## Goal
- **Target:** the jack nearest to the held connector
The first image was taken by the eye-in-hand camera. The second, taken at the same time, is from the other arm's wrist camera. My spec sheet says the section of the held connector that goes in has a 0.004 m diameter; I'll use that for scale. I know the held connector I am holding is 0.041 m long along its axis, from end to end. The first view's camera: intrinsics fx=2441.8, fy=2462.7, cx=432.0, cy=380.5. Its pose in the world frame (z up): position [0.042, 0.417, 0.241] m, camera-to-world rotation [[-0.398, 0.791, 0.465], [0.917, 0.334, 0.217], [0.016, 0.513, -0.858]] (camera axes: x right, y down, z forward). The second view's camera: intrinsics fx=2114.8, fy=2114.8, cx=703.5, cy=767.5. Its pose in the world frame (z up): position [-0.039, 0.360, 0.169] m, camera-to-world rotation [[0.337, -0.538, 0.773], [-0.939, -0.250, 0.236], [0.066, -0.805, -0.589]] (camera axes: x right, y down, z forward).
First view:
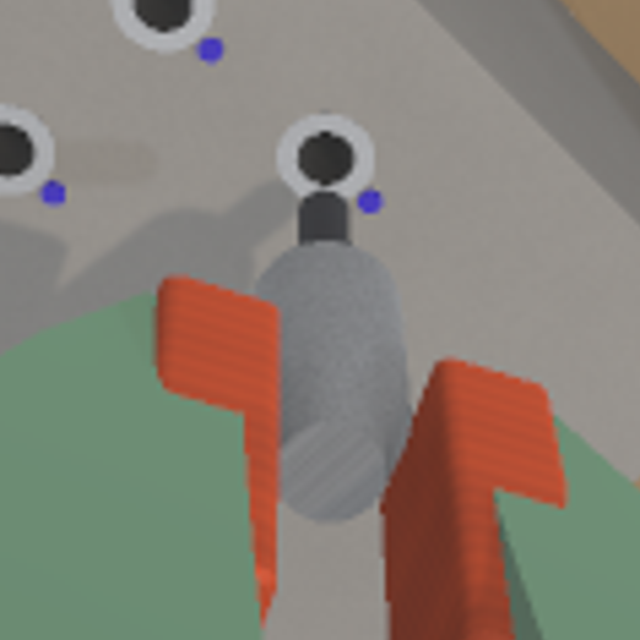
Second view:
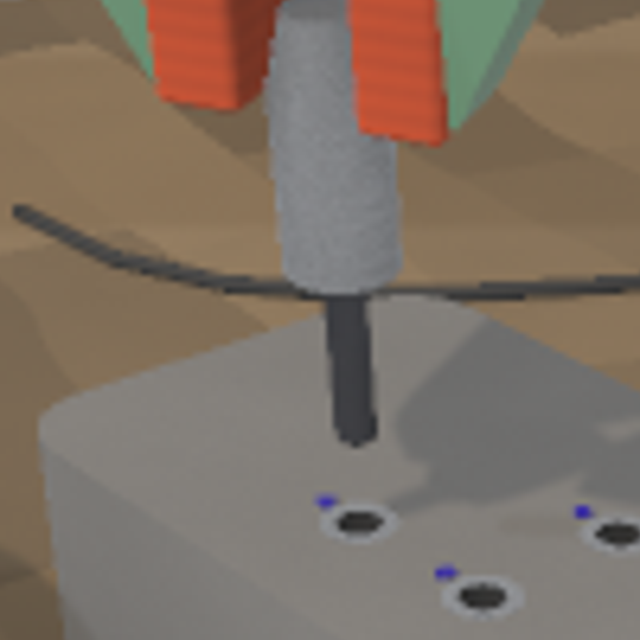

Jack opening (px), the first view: [326, 158]
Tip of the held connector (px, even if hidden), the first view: [323, 211]
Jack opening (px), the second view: [359, 522]
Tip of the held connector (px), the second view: [356, 439]
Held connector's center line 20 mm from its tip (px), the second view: [341, 245]
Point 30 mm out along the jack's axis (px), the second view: [349, 228]
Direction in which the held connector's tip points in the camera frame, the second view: [-0.04, 0.76, 0.65]
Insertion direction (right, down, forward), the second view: [-0.07, 0.81, 0.59]
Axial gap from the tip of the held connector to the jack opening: 0.91 cm
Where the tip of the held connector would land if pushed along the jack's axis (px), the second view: [359, 523]
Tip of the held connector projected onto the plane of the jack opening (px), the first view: [326, 158]

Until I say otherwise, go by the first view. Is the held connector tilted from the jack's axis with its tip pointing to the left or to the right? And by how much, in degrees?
1.6° left

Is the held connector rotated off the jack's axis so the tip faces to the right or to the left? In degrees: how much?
1.6° left

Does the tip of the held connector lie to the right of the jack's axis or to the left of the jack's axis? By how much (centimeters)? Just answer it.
0.00 cm

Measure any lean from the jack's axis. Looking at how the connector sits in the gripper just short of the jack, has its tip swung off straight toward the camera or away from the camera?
Its tip has swung 4.3° away from the camera.

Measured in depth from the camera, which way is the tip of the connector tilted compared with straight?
Away from the camera

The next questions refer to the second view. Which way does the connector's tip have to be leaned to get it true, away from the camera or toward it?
Toward
